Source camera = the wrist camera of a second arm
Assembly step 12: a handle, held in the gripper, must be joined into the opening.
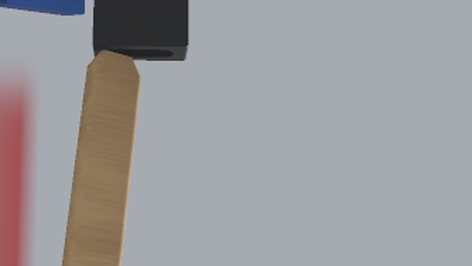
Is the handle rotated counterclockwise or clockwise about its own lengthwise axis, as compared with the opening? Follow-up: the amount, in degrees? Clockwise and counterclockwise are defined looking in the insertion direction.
31° clockwise

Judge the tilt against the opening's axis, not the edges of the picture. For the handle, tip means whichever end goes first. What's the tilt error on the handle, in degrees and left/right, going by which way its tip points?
5° right

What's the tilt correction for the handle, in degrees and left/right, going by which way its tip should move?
5° left

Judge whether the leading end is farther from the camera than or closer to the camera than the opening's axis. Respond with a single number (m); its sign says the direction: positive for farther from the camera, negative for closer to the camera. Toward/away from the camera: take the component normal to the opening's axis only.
0.0001

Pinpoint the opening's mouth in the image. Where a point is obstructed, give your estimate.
(140, 53)

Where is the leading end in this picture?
(116, 55)

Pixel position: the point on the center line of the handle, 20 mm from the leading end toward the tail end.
(105, 144)

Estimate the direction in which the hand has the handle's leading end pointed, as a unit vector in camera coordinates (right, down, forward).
[0.11, -0.95, 0.28]

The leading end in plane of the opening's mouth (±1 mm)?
yes

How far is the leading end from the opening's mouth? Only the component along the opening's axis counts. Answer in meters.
0.0005 m

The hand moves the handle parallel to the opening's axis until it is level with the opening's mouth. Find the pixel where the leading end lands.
(116, 52)

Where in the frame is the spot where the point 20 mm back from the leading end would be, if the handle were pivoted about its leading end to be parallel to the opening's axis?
(113, 144)

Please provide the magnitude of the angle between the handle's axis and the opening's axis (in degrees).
5
